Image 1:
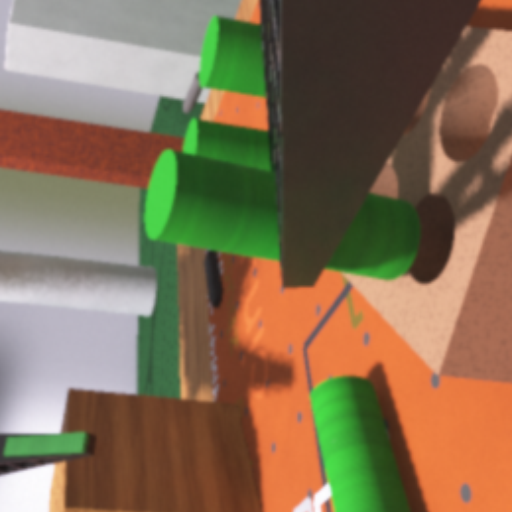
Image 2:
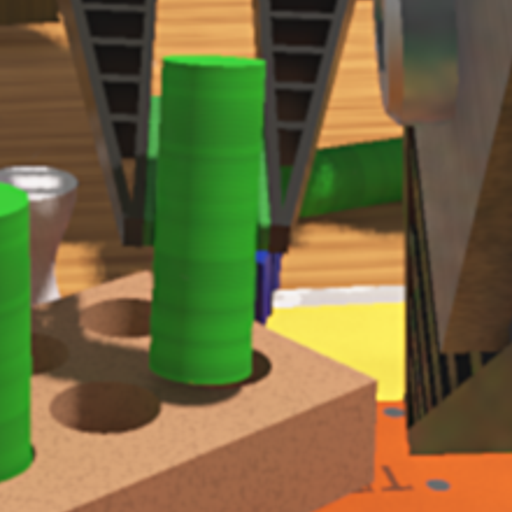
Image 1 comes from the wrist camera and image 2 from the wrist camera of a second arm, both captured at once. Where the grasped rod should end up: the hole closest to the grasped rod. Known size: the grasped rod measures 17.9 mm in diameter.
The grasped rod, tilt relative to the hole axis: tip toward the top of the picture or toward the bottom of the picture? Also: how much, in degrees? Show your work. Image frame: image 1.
Tip at (393, 240)
50 mm back along its center line: (179, 198)
If it were straight, that would be at (169, 208)
The difference has a component of 11.9 px toward the top of the picture
At about 4.97 px/mm, that's 11.9 / 4.97 = 2.4 mm
Its tail end leans asin(2.4 / 50) = 3° that way, so its tip points toward the bottom of the picture
Final answer: down, 3°
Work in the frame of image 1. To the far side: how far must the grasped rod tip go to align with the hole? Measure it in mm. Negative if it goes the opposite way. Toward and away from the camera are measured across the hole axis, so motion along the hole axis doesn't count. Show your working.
Image 1: tip at (393, 240), hole at (428, 238)
Image 2: tip at (199, 367), hole at (219, 364)
Let g be the gap along the axis, d the offset away from image 1's camera, and s the offset downward in image 1
s ≈ 1.3 mm
In image 1 it looks 7.0 mm out along the axis: 0.87 g + 0.5 d = 7.0
In image 2 it looks -0.7 mm out along the axis: 0.9 g - 0.37 d - 0.23 s = -0.7
Solving: g = 3.1 mm, d = 8.6 mm
Final answer: -8.6
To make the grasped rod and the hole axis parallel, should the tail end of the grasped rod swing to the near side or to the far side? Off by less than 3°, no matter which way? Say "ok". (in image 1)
far side
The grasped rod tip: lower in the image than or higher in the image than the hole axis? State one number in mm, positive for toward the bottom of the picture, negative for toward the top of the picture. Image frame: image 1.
1.3
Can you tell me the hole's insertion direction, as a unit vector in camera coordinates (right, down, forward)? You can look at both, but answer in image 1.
[0.98, 0.13, 0.17]
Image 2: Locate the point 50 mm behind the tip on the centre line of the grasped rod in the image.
(212, 83)
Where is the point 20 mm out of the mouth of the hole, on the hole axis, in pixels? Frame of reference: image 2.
(220, 259)
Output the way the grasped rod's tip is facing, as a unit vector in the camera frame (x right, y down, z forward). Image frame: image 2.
[-0.04, 1.00, 0.06]
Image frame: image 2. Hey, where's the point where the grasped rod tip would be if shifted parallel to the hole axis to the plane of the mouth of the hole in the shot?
(199, 384)
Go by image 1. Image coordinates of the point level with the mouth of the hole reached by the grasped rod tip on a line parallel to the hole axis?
(406, 241)
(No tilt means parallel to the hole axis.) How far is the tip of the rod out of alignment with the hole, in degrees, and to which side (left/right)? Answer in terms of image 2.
2 degrees, left
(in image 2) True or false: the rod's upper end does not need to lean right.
true
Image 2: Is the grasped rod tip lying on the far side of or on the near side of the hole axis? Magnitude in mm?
near side, 8.1 mm
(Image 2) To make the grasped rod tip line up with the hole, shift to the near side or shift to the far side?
far side
